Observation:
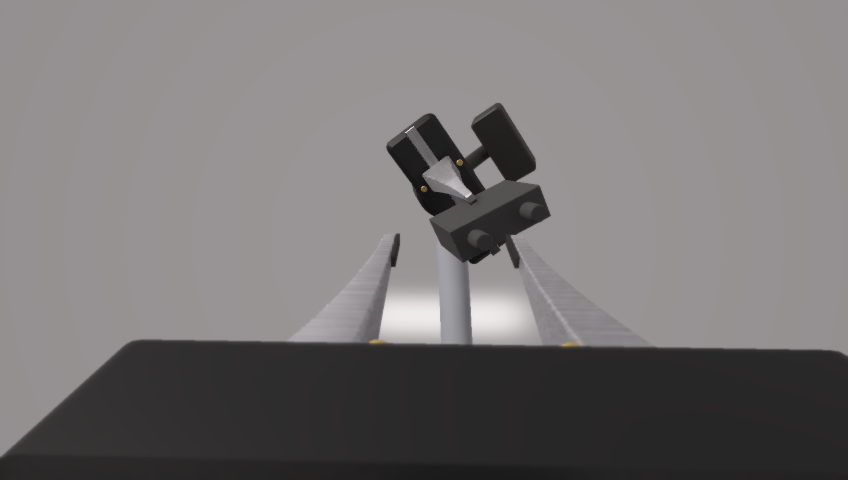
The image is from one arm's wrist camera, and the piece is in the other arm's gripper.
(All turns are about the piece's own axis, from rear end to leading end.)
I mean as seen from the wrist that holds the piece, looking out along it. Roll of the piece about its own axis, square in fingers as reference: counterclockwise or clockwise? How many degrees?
11.1° counterclockwise
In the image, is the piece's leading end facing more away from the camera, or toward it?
toward
